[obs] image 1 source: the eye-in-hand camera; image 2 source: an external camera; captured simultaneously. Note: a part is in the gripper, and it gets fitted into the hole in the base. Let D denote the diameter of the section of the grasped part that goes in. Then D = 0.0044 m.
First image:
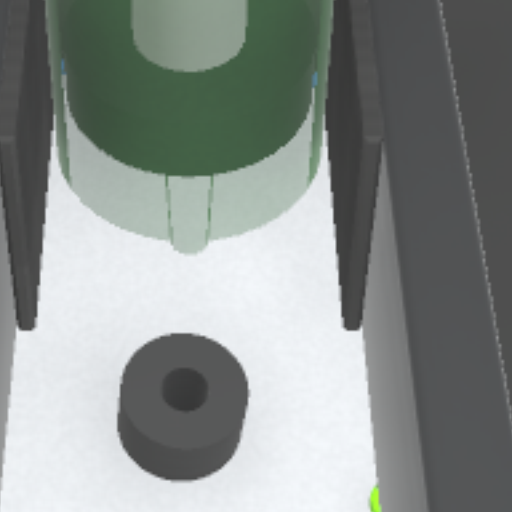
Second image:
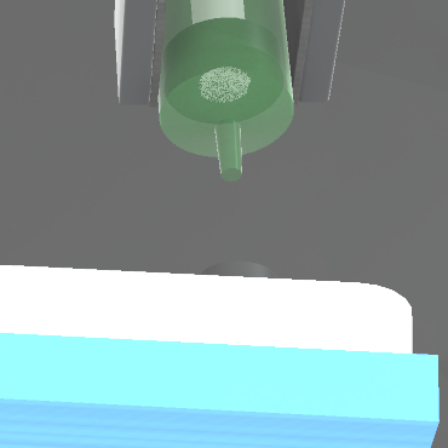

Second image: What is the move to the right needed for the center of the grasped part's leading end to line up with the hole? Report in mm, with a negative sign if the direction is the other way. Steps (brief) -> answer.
Tip at [231, 174], hole at [238, 281]
Gap along the axis ≈ 22.4 mm
Pushed straight in, it lands at [228, 291]
Its miss has a component of 9.2 px to the left
Scale that way ≈ 6.22 px/mm
Offset = 9.2 / 6.22 = 1.5 mm
So: 1.5
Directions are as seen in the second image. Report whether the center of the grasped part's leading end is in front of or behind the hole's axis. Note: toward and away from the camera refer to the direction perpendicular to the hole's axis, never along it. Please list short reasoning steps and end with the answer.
The second image: tip at [231, 174], hole at [238, 281]
The first image: tip at [189, 239], hole at [184, 389]
Let g be the gap along the axis, d the offset away from the second image's camera, and s the offset to the right in the second image
s ≈ -1.5 mm
In the second image it looks 17.7 mm out along the axis: 0.86 g - 0.51 d = 17.7
In the first image it looks 13.3 mm out along the axis: 0.48 g + 0.88 d + 0.06 s = 13.3
Solving: g = 22.4 mm, d = 3.0 mm
So: Behind
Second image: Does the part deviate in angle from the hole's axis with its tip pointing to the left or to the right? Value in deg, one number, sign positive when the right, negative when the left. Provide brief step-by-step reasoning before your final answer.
Tip at [231, 174]
30 mm back along its center line: [220, 39]
If it were straight, that would be at [235, 27]
The difference has a component of 14.7 px to the left
At about 5.84 px/mm, that's 14.7 / 5.84 = 2.5 mm
Its rear end leans asin(2.5 / 30) = 5° that way, so its tip points to the right
So: 5
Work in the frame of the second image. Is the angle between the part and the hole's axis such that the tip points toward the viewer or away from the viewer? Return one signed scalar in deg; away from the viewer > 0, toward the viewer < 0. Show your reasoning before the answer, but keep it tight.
Tip at [231, 174]
30 mm back along its center line: [220, 39]
If it were straight, that would be at [235, 27]
The difference has a component of 11.1 px away from the viewer
At about 3.47 px/mm, that's 11.1 / 3.47 = 3.2 mm
Its rear end leans asin(3.2 / 30) = 6° that way, so its tip points toward the viewer
So: -6
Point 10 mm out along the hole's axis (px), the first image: [192, 339]
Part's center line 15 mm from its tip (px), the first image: [189, 125]
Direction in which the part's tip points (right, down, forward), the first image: [0.00, 0.73, 0.68]
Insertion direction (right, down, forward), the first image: [-0.08, 0.65, 0.76]
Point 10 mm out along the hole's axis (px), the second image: [239, 228]
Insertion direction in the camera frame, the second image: [-0.07, 0.89, -0.45]
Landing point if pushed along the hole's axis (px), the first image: [172, 361]
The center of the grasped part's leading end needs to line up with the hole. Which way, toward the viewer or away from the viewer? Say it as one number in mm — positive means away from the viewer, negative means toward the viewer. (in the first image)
-2.9
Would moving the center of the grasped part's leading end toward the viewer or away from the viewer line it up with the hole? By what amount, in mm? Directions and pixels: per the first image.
Toward, 2.9 mm
